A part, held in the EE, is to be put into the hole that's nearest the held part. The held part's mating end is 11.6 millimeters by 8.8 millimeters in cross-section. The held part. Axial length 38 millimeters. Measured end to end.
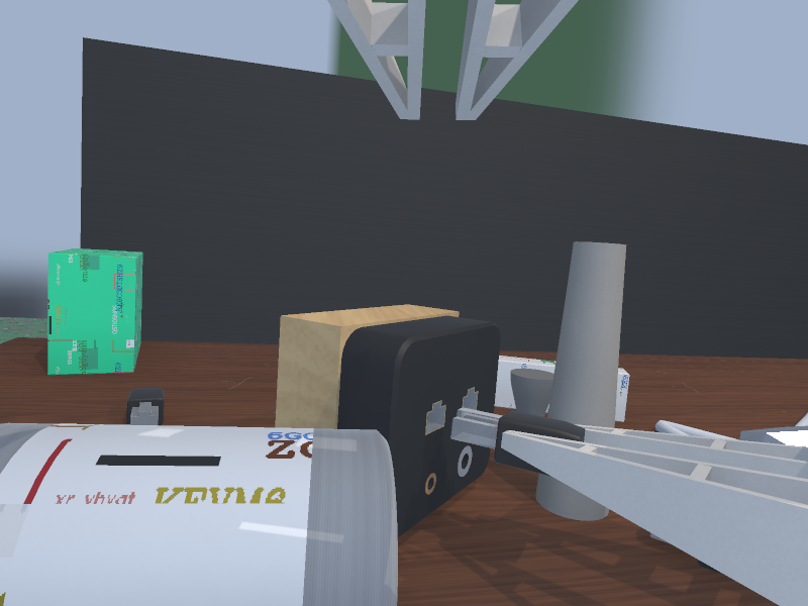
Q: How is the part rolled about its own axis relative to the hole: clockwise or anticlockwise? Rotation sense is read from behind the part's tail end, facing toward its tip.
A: Clockwise
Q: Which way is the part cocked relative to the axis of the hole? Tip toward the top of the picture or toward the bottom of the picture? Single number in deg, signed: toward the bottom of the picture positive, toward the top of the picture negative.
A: 2
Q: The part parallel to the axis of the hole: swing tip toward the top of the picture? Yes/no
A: Yes
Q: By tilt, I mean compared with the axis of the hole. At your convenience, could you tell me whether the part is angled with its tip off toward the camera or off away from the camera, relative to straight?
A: Toward
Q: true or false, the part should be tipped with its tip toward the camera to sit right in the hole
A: false
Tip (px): (457, 425)
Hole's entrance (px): (435, 419)
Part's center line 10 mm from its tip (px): (487, 431)
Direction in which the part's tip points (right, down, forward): [-0.90, -0.11, 0.42]
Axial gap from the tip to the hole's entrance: 0.81 cm
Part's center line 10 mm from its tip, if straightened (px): (485, 432)
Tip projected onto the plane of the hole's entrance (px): (435, 419)
